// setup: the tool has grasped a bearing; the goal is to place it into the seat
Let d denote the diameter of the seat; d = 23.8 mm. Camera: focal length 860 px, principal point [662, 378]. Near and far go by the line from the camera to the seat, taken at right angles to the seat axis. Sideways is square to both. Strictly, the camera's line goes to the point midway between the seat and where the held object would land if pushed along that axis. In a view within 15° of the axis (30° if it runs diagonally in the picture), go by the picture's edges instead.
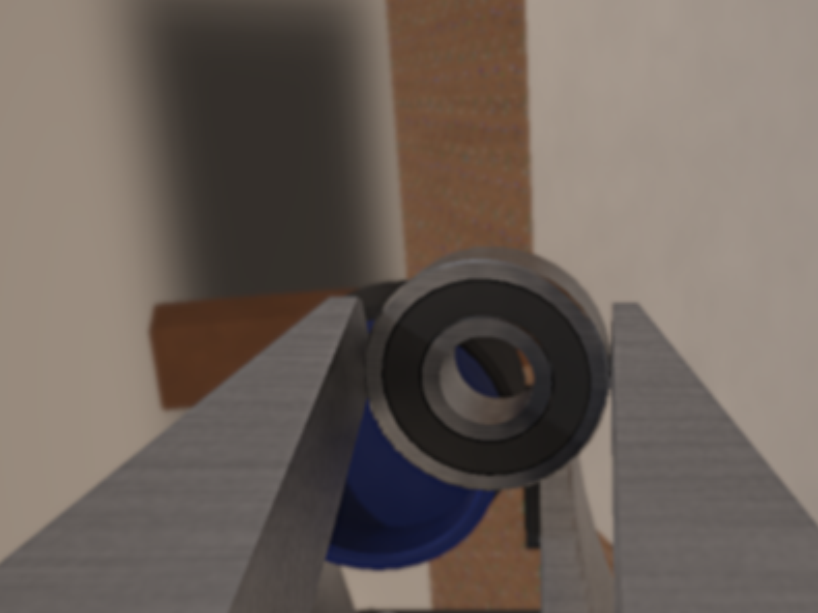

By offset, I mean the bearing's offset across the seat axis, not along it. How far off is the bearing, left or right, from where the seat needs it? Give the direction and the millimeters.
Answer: 7 mm right

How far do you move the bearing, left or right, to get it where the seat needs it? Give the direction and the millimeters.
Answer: 7 mm left

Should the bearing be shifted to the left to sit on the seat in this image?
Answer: Yes

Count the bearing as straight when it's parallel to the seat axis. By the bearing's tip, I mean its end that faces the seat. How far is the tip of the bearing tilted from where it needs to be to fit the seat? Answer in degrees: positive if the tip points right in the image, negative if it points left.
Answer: +2°

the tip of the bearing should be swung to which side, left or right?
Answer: left

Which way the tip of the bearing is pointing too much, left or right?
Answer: It points too much to the right.

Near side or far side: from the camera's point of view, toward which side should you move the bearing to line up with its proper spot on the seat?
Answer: Far side
